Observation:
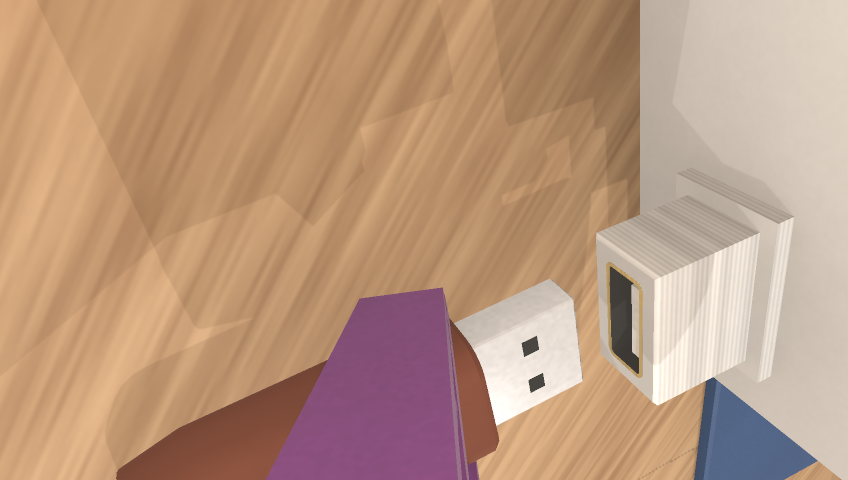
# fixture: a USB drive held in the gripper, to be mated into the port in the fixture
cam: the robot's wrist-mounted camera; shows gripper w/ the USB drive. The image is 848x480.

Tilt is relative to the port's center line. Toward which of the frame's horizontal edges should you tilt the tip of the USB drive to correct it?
Toward the bottom edge

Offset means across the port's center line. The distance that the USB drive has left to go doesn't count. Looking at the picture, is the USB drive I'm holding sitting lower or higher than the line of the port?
higher

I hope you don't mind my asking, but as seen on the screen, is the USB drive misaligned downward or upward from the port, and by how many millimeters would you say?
Upward, 1.6 mm

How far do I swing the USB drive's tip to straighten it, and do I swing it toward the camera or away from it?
2.1°, away from the camera

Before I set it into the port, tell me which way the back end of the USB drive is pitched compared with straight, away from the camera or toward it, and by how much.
Away from the camera by 2.1°
